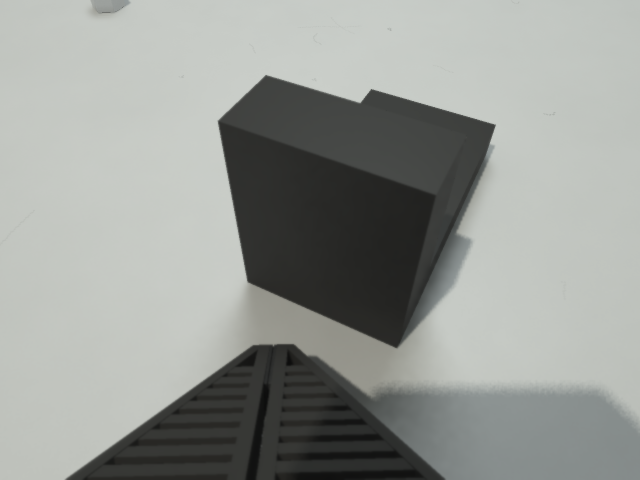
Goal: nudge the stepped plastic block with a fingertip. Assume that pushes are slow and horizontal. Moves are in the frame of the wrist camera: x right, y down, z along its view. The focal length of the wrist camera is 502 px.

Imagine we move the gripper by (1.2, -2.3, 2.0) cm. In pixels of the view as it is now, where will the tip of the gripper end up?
(321, 265)

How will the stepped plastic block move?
It slides along with almost no turn.
